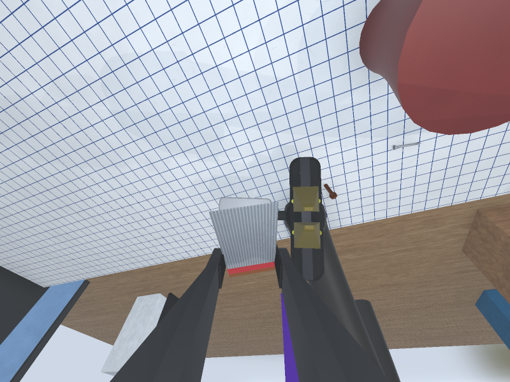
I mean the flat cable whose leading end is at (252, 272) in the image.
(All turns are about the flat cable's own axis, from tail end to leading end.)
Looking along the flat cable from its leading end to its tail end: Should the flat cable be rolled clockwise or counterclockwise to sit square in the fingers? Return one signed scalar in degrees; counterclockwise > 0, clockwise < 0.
8
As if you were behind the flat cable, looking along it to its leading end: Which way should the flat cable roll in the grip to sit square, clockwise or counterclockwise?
clockwise
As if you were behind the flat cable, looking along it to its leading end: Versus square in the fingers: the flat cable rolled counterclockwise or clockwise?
counterclockwise
